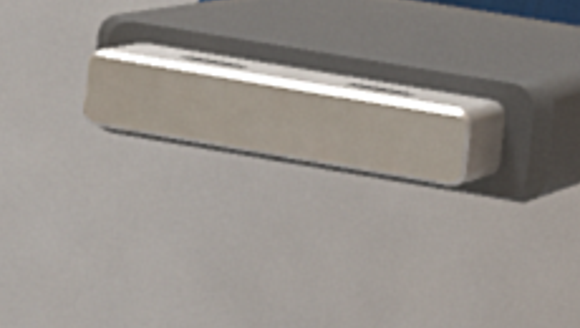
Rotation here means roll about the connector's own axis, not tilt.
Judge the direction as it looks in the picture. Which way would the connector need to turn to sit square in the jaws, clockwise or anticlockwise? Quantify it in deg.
clockwise, 9 degrees
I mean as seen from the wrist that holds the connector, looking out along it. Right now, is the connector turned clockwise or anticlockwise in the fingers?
clockwise
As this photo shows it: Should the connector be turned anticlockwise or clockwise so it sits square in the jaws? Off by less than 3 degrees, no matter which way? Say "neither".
clockwise
